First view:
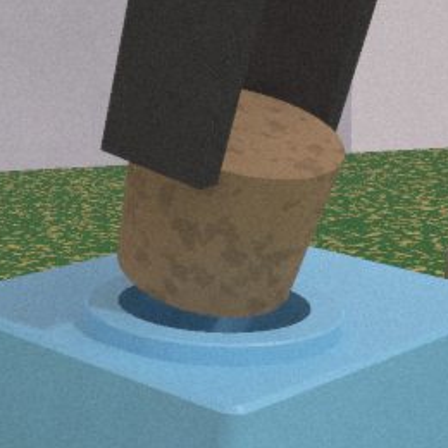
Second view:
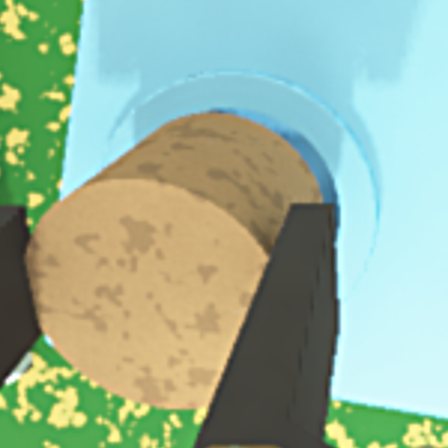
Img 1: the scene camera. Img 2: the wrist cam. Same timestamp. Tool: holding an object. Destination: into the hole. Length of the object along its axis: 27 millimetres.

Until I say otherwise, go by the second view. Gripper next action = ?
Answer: Swing the object's back end 6.7° right and 15.3° toward the top of the picture, pivoting on its leading end. Move the object 2.5 mm toward the bottom of the picture. Then push it straight in.

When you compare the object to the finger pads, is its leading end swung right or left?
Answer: right
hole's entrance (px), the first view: (213, 302)
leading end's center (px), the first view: (203, 268)
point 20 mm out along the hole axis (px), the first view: (220, 189)
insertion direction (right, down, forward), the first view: [-0.02, 0.93, 0.37]
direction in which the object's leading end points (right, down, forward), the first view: [-0.16, 0.80, 0.58]
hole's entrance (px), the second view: (234, 214)
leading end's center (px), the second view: (225, 206)
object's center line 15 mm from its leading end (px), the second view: (188, 255)
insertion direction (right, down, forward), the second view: [0.00, -0.15, 0.99]
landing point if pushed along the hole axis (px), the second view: (234, 198)
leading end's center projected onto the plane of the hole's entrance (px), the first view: (202, 299)

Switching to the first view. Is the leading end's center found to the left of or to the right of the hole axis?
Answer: left

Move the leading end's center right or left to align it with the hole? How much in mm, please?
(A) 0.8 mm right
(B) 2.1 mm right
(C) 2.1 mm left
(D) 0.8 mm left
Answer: B
